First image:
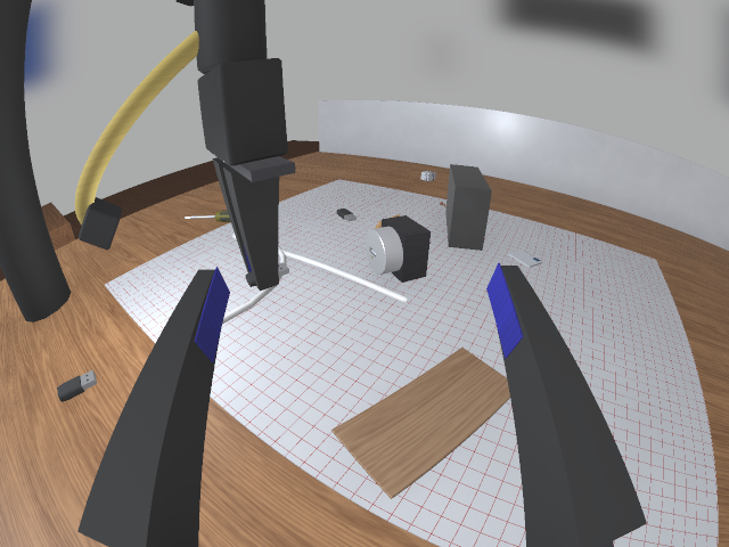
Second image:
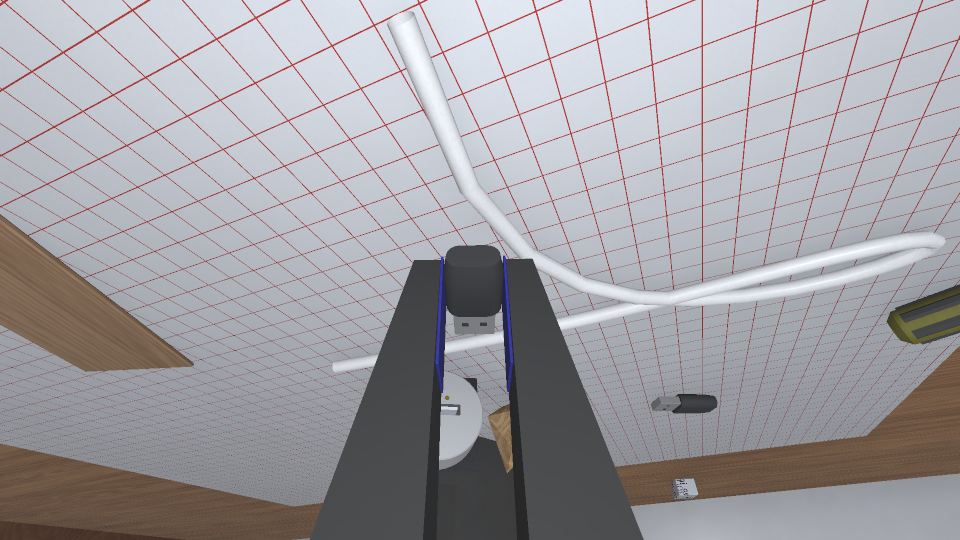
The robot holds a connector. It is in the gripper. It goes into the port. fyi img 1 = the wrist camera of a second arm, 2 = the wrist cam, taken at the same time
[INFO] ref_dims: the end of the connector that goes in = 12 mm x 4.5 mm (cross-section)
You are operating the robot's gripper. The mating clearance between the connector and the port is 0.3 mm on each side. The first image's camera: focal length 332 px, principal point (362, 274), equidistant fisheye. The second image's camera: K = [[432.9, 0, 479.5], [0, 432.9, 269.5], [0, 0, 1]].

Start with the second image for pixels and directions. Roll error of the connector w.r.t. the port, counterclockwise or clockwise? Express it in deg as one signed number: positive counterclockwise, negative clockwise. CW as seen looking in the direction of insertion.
-1

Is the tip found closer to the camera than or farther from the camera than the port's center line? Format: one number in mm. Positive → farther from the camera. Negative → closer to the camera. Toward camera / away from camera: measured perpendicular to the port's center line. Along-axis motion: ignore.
-2

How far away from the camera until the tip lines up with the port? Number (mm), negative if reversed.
+2

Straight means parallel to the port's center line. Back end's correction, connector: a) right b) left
a
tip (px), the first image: (286, 267)
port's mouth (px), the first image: (372, 251)
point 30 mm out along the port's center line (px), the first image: (341, 258)
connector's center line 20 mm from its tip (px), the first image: (263, 275)
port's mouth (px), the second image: (446, 409)
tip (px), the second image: (474, 328)
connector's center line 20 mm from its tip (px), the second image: (473, 289)
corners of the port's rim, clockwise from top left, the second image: (433, 403), (460, 404), (460, 415), (432, 414)
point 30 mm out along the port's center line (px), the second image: (455, 382)
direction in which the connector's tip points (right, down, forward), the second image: [0.00, 0.63, 0.78]
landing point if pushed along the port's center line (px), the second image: (446, 415)
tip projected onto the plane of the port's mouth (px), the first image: (372, 249)
